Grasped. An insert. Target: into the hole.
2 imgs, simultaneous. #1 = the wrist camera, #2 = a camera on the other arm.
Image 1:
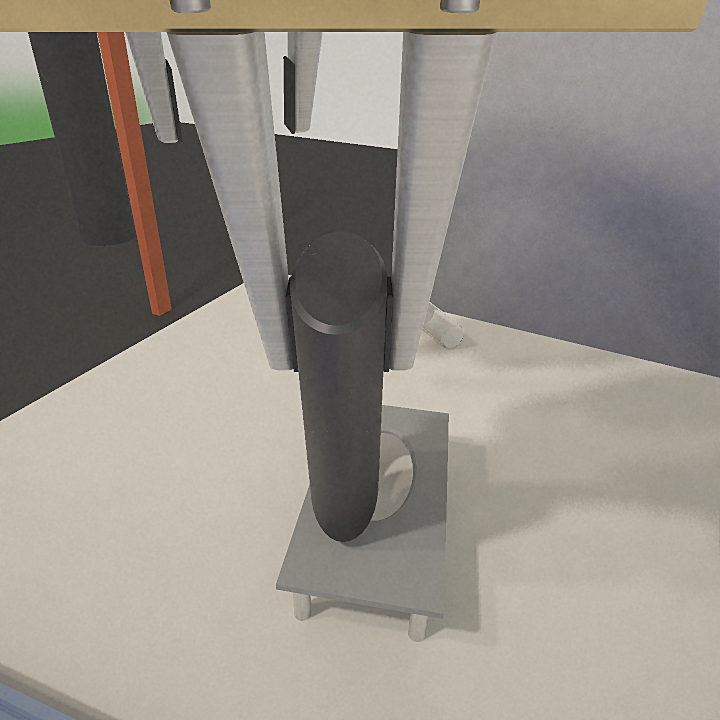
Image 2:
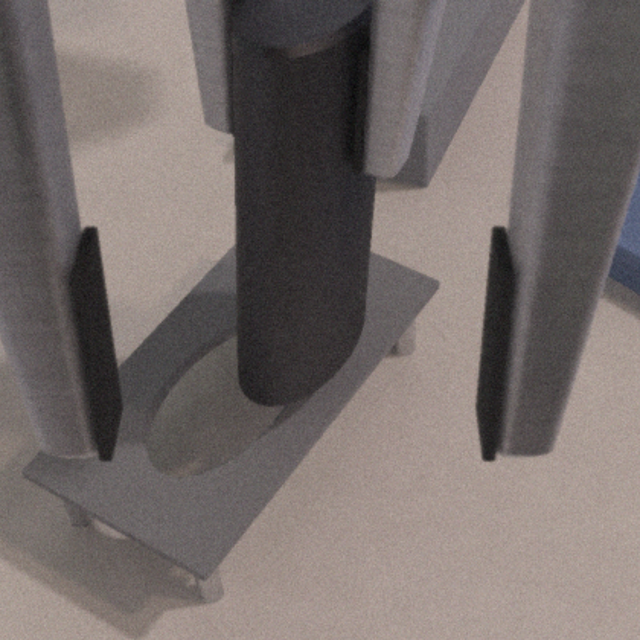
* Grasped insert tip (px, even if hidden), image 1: (344, 483)
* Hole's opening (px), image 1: (379, 468)
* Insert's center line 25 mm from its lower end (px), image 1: (343, 430)
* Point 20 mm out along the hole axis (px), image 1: (382, 423)
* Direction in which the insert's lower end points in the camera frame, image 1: [0.00, 0.76, 0.65]
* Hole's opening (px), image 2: (225, 393)
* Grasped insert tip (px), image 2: (302, 343)
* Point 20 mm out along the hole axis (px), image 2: (213, 329)
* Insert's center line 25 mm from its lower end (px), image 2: (306, 245)
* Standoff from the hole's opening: 6 mm
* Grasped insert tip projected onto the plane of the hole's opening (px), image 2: (304, 362)
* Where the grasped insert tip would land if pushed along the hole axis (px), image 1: (344, 497)
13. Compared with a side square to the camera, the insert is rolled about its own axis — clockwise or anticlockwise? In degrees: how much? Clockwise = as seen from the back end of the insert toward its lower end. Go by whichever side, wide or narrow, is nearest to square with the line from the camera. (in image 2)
23° clockwise
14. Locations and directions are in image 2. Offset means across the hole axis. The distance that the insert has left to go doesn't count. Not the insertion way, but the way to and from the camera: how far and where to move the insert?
5 mm closer to the camera
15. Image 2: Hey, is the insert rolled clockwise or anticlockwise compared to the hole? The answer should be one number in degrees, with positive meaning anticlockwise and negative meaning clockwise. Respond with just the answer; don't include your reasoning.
+10
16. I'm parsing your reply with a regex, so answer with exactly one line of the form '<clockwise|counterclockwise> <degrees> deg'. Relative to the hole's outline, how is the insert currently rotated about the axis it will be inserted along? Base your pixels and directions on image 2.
counterclockwise 10 deg
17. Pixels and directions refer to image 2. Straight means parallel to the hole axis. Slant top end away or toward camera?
toward
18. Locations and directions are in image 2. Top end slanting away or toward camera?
away
